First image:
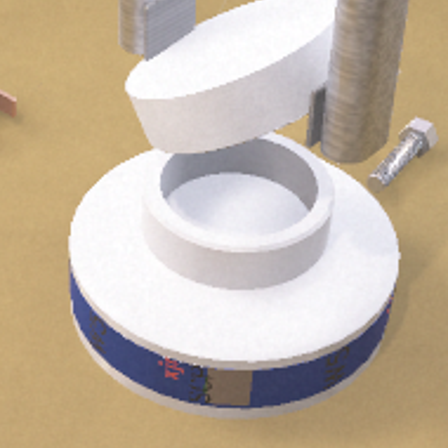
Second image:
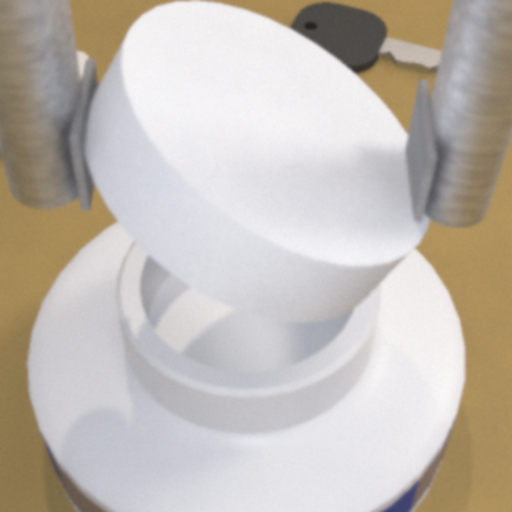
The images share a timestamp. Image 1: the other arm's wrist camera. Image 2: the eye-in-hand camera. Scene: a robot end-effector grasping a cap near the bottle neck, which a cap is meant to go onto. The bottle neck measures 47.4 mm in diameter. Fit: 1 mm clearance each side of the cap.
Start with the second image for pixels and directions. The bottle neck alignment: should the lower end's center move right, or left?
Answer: right

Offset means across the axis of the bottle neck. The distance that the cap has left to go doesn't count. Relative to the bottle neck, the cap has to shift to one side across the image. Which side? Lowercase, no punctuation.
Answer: right

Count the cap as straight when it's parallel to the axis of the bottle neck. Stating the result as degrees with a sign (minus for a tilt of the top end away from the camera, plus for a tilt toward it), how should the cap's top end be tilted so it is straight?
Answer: +3°

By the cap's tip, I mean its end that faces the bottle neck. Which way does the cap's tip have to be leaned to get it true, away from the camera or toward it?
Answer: Away

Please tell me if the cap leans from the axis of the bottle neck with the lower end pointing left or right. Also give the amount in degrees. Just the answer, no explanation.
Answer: left, 29°

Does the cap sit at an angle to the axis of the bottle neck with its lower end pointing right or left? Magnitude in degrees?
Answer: left, 29°

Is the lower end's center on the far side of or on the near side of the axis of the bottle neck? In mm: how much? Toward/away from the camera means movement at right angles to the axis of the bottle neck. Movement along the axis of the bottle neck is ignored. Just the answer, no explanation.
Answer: near side, 1.3 mm

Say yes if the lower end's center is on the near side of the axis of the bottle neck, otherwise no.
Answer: yes
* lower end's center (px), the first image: (252, 97)
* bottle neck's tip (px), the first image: (238, 183)
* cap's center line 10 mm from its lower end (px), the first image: (237, 59)
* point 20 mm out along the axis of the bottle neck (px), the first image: (244, 118)
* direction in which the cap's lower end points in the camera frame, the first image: [0.39, 0.82, 0.41]
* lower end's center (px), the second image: (243, 186)
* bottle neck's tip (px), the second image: (250, 280)
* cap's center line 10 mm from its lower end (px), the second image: (275, 143)
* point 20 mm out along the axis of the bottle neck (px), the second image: (248, 205)
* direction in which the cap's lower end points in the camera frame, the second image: [-0.54, 0.59, 0.60]
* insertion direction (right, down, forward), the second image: [-0.07, 0.62, 0.78]
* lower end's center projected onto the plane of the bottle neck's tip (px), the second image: (246, 286)
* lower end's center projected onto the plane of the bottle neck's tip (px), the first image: (244, 182)

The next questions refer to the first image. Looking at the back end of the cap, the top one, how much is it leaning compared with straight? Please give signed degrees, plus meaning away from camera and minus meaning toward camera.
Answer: +15°

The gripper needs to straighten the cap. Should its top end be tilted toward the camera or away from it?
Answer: toward
